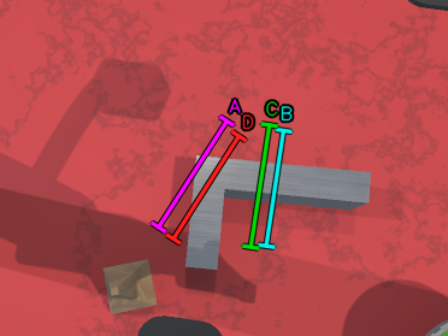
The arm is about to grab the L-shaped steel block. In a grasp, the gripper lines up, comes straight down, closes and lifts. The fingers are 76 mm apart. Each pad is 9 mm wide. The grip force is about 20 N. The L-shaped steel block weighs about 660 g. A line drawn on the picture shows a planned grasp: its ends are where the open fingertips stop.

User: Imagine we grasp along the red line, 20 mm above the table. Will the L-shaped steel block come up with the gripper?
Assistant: No
